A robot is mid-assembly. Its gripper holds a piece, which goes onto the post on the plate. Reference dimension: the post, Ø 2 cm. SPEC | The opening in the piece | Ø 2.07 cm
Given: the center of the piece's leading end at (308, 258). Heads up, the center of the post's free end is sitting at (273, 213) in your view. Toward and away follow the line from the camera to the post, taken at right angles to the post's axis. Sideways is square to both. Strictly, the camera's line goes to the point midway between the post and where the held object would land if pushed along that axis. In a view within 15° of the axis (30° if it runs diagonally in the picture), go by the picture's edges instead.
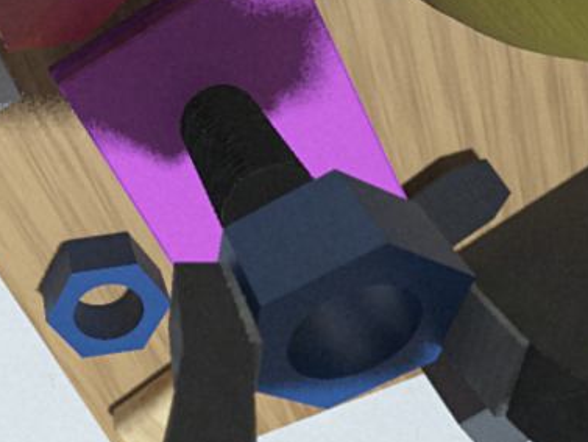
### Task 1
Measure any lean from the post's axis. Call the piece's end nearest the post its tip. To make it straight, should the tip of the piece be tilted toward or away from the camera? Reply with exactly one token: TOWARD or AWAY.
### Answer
AWAY
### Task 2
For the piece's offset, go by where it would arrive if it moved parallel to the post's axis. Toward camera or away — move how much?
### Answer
1.9 mm away from the camera.
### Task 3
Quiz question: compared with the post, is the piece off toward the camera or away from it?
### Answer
Toward it
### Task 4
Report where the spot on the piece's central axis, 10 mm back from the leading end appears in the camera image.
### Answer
(334, 301)
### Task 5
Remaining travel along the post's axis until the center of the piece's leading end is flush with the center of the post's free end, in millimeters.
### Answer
22.1 mm
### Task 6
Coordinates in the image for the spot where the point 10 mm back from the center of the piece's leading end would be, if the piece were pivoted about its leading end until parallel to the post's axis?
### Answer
(327, 288)
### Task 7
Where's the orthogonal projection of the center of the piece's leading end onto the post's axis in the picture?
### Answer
(307, 270)
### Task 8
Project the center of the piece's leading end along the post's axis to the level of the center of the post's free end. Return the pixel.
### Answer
(274, 202)
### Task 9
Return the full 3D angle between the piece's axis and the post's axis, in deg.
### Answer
17
